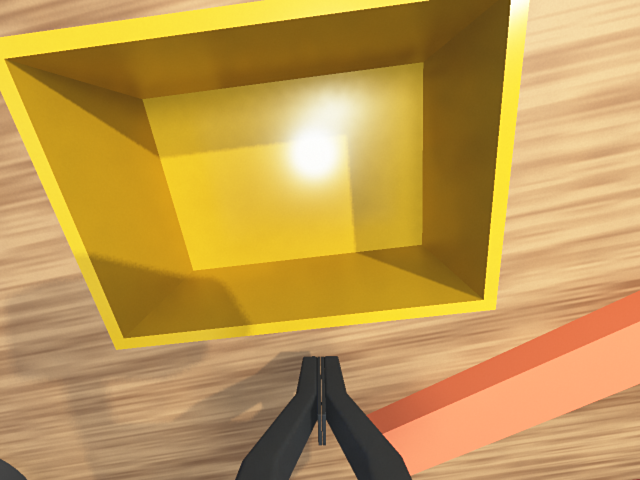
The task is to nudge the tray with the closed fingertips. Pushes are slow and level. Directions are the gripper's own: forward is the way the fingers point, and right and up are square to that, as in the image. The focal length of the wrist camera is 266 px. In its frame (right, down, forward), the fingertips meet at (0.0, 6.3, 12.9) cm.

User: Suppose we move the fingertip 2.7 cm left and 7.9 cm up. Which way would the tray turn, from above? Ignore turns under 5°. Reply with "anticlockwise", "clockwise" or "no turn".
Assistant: clockwise

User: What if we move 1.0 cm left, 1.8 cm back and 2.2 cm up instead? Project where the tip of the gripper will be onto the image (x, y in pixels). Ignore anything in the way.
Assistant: (296, 360)
